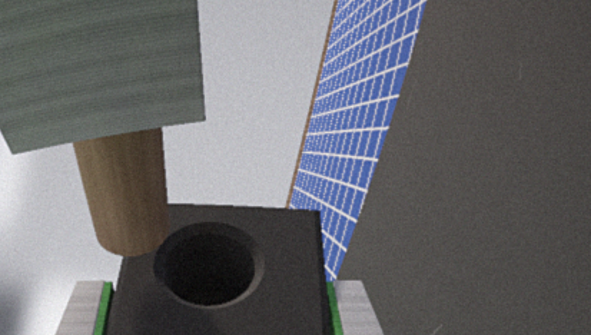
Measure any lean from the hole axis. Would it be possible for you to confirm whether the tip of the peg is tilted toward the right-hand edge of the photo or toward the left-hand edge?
It is tilted toward the left-hand edge.
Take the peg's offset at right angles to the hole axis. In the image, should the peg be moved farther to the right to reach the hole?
Yes
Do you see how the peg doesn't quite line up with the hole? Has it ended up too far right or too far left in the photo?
It's ended up too far left.
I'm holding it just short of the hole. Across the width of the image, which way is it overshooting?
To the left.
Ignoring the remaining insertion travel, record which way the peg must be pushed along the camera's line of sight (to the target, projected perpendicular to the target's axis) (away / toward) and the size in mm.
Toward, 6.3 mm
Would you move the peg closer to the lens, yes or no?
Yes
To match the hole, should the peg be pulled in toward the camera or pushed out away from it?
Pulled in
